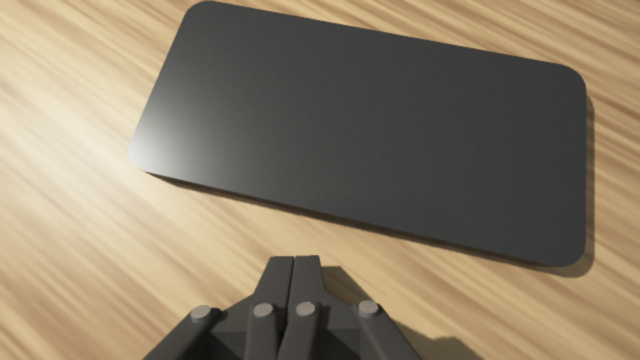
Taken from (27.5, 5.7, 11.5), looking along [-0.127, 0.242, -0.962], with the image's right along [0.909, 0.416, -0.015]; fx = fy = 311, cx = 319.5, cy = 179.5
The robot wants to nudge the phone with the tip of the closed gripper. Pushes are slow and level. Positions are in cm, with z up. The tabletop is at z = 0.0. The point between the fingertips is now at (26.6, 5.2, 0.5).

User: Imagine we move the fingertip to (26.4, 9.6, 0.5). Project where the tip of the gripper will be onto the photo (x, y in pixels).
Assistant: (339, 158)

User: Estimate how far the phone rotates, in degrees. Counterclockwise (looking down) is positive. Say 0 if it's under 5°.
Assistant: 0
